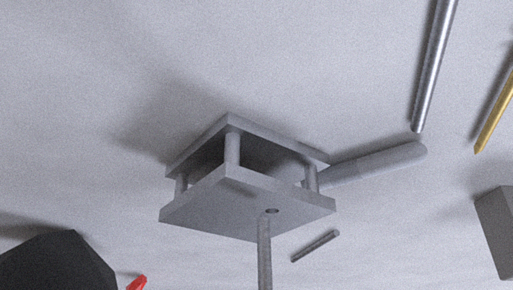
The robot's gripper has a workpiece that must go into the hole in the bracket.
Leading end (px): [263, 212]
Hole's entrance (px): [271, 211]
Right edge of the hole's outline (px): [279, 210]
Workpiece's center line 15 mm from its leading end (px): [264, 257]
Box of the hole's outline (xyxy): [264, 208, 279, 213]
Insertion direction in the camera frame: [-0.01, -0.85, 0.53]
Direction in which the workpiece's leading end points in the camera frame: [-0.02, -0.83, 0.56]
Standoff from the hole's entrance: 4 mm
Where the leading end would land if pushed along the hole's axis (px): [262, 201]
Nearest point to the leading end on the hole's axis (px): [272, 221]

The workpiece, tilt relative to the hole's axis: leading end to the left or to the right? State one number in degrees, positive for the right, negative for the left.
-0.7

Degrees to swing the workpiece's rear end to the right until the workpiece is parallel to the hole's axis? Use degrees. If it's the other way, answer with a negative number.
-0.7

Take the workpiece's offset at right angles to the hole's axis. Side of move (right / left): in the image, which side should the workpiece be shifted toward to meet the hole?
Right

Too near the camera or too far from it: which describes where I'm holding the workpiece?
Too near the camera.
